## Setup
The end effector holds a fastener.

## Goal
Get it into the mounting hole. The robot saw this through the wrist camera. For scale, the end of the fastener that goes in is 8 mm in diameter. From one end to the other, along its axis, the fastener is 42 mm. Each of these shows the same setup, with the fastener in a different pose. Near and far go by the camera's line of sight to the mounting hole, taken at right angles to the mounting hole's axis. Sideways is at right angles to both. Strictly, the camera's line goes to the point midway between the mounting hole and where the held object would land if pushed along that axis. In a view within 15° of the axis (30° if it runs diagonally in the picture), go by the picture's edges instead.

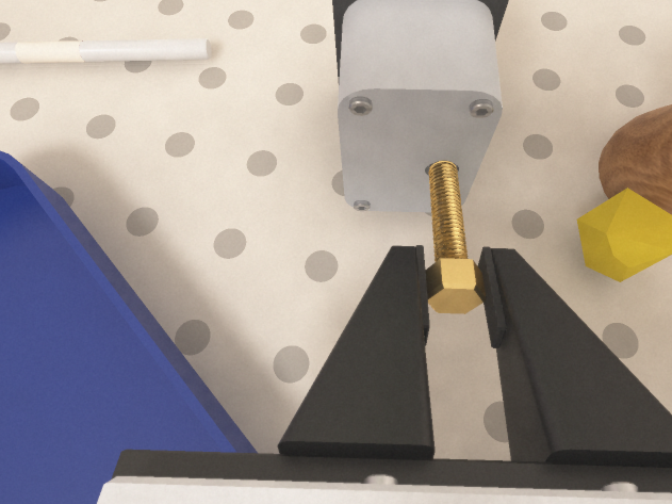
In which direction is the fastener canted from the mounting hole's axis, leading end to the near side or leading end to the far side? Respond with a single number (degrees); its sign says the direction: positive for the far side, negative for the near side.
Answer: +15.5
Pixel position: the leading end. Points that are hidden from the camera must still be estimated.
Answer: (442, 169)
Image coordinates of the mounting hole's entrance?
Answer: (441, 170)
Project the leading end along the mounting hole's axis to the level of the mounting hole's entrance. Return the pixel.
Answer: (442, 166)

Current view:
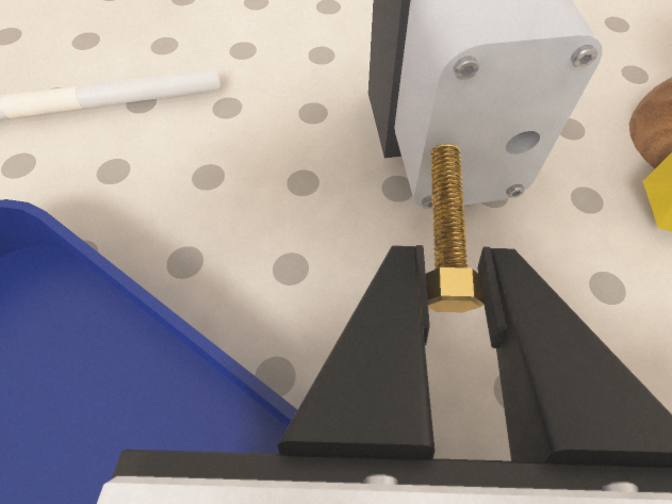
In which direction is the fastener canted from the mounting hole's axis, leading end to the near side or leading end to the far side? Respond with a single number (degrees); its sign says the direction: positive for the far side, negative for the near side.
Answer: -2.0
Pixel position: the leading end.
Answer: (445, 151)
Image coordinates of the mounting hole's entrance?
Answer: (522, 142)
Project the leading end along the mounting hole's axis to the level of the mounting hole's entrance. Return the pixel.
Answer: (444, 148)

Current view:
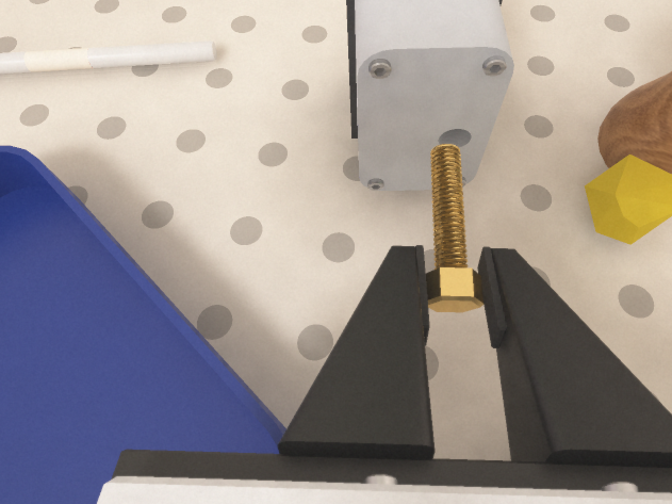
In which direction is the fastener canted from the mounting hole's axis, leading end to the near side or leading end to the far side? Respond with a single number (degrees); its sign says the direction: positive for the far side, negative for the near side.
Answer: -2.8
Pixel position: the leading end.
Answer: (445, 151)
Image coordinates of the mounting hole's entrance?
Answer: (454, 139)
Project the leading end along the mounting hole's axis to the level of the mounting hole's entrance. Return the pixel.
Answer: (440, 117)

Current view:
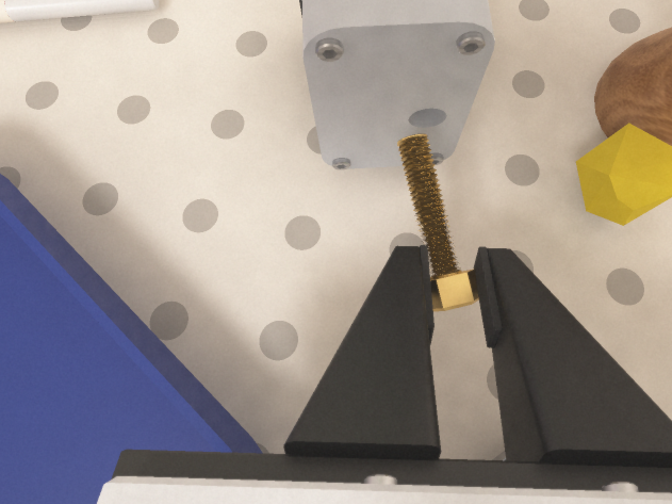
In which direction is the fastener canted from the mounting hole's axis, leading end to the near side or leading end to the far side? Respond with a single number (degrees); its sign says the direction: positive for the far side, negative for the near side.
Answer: -13.8
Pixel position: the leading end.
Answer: (411, 138)
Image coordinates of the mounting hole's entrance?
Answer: (427, 118)
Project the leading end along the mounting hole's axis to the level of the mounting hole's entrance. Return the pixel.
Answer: (409, 117)

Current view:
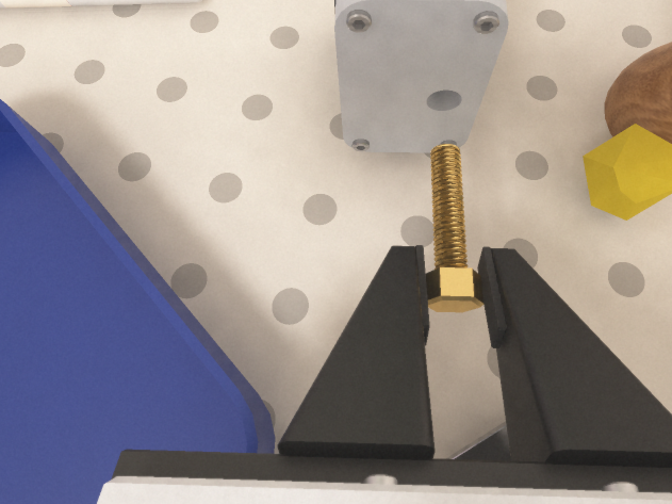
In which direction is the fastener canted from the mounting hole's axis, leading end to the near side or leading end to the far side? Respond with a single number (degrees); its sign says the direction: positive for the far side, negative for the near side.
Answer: +2.2
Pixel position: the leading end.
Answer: (445, 151)
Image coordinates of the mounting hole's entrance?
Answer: (443, 100)
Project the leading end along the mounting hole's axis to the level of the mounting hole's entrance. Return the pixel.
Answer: (442, 105)

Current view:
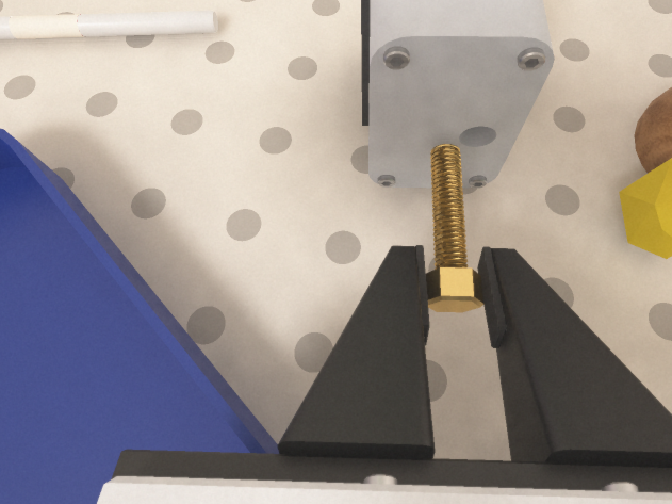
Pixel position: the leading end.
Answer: (445, 151)
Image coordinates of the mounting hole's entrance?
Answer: (477, 137)
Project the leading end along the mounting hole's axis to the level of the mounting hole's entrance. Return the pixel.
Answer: (444, 144)

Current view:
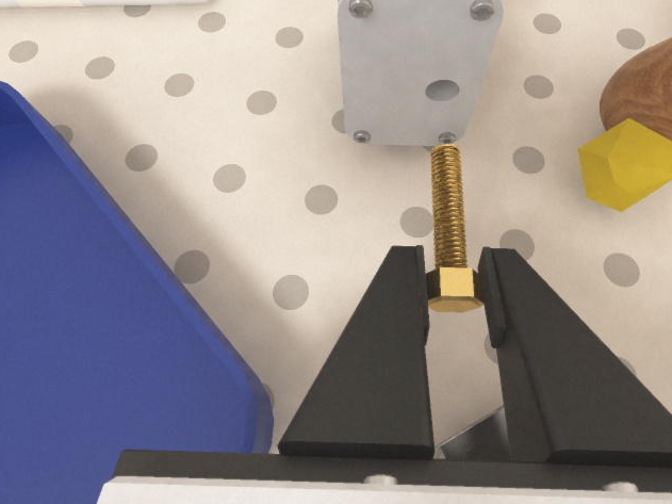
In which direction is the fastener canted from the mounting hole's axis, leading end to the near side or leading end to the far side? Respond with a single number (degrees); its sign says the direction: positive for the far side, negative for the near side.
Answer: 0.0
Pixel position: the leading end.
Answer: (445, 151)
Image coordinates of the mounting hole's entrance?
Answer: (442, 90)
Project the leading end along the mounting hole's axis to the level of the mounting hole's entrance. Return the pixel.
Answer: (442, 90)

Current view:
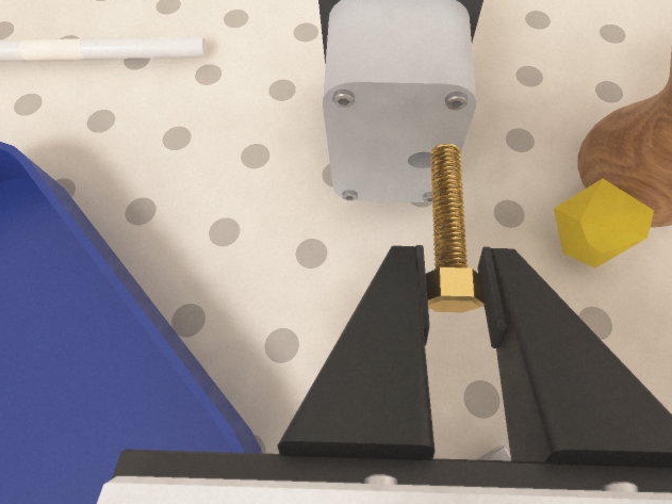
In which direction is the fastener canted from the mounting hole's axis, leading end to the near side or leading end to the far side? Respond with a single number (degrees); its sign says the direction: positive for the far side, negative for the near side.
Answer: 0.0
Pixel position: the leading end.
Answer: (445, 151)
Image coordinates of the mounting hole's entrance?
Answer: (423, 160)
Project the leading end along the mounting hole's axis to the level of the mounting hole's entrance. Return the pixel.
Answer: (444, 130)
